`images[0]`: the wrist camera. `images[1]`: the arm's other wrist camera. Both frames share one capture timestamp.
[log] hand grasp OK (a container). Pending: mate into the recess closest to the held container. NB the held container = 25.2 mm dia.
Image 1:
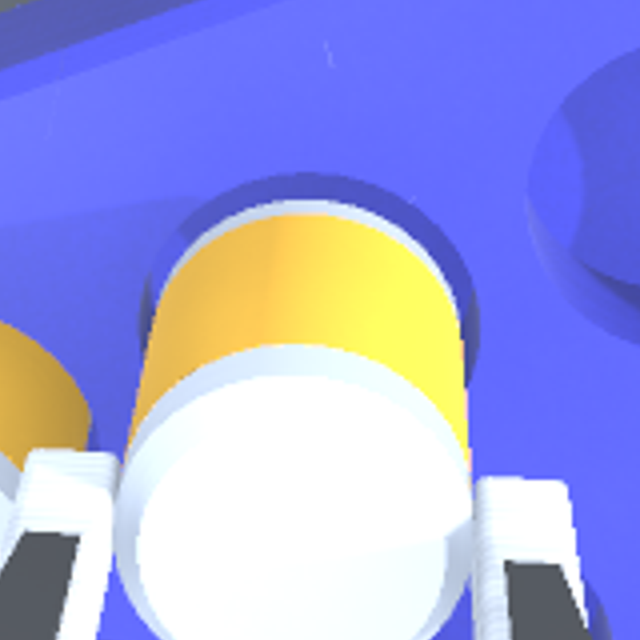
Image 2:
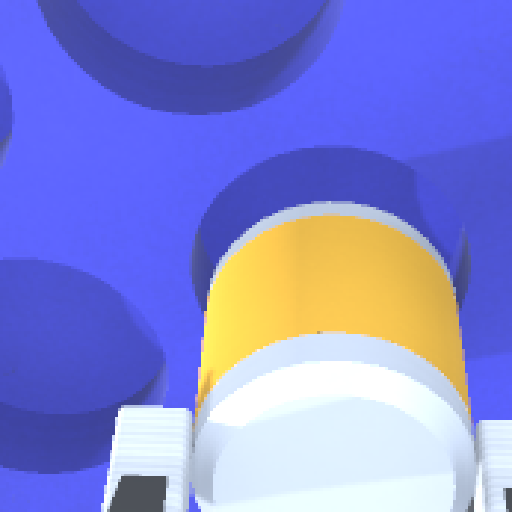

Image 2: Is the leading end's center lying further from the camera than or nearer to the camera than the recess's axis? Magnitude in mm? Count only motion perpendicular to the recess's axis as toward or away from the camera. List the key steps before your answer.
Image 2: leading end at [331, 299], recess at [330, 271]
Image 1: leading end at [307, 327], recess at [309, 329]
Let g be the gap along the axis, d the offset away from image 2's camera, and s the offset to the right in image 2
s ≈ 0.1 mm
In image 2 it looks 2.9 mm out along the axis: 0.54 g + 0.84 d = 2.9
In image 1 it looks -0.2 mm out along the axis: 0.5 g - 0.86 d + 0.05 s = -0.2
Solving: g = 2.6 mm, d = 1.8 mm
=> Further, 1.8 mm
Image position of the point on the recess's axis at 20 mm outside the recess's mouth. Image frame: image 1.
[300, 468]
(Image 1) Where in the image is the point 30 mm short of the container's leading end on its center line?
[292, 553]
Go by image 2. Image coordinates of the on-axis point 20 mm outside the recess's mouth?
[331, 387]
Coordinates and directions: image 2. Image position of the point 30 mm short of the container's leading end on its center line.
[333, 489]
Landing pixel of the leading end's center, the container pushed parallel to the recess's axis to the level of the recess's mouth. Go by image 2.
[331, 285]
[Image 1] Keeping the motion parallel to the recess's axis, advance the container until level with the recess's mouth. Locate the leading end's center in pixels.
[308, 311]
